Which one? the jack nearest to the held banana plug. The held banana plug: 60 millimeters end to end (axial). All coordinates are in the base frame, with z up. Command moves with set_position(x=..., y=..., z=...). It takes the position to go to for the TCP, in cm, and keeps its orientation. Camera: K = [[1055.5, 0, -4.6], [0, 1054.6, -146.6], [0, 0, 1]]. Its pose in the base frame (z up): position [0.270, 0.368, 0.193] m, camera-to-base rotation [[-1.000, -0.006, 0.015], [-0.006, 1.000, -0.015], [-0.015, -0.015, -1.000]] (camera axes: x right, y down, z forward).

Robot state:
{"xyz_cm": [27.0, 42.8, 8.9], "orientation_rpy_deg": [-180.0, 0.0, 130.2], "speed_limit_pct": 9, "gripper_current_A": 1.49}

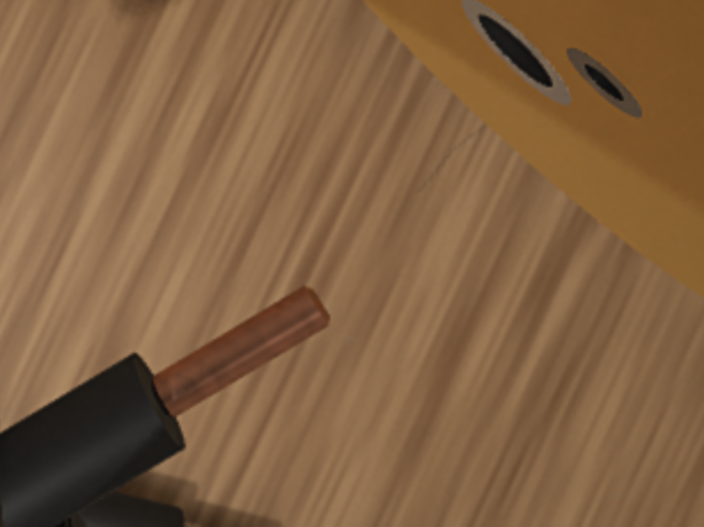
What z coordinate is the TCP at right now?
8.9 cm
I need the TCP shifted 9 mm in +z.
set_position(x=27.0, y=42.8, z=9.8)
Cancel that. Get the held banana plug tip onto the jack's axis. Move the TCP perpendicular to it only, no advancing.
set_position(x=26.8, y=43.0, z=8.6)
